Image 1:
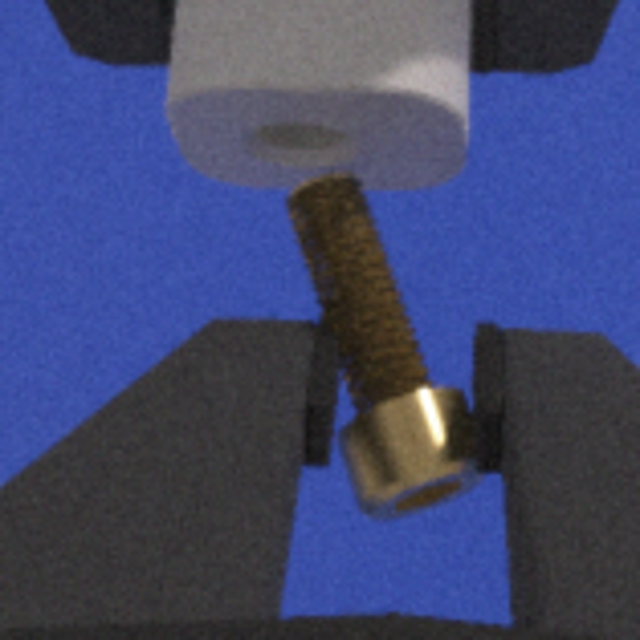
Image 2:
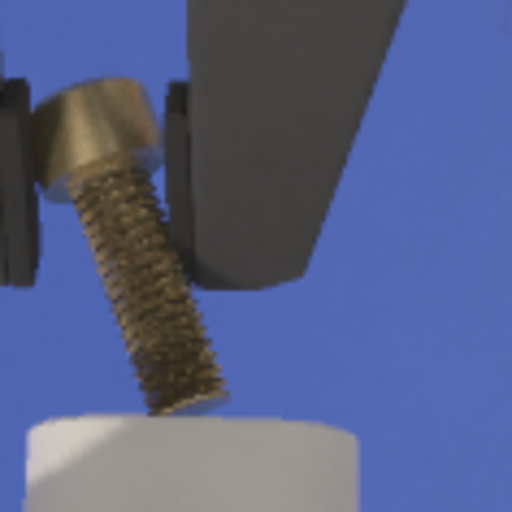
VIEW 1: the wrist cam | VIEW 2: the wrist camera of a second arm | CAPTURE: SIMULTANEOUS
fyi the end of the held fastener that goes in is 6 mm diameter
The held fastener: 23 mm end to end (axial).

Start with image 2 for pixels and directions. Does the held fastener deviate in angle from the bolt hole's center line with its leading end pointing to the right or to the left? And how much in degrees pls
Right, 21 degrees

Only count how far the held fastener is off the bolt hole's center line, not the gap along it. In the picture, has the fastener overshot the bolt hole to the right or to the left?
It has overshot to the left.

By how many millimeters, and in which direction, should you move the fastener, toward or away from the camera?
1.8 mm toward the camera

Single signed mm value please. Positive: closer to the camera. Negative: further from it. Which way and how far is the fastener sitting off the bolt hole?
-1.8
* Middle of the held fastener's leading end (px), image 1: [321, 189]
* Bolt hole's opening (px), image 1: [299, 146]
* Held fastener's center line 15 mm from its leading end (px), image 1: [388, 381]
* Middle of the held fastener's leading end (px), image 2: [192, 411]
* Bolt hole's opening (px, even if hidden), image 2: [216, 447]
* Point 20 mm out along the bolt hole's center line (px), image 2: [224, 158]
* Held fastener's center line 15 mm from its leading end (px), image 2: [119, 208]
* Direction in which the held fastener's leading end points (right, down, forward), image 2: [0.34, 0.91, -0.24]
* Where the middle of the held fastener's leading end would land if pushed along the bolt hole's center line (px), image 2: [191, 451]
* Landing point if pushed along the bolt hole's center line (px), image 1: [324, 155]

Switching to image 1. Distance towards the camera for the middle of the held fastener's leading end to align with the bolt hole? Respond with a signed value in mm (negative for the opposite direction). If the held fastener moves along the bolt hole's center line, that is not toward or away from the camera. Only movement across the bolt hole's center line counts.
1.6

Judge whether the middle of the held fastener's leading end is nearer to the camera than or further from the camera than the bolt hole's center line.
Further
